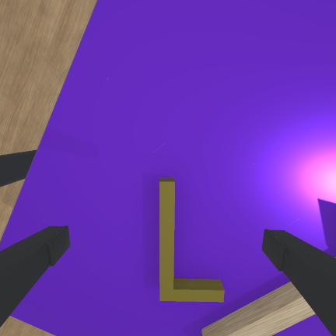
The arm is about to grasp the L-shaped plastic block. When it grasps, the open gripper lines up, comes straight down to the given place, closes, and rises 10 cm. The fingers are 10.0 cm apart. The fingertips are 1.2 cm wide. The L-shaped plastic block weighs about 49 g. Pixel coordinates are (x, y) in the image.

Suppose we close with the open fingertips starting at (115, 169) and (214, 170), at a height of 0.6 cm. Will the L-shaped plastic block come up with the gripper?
No.
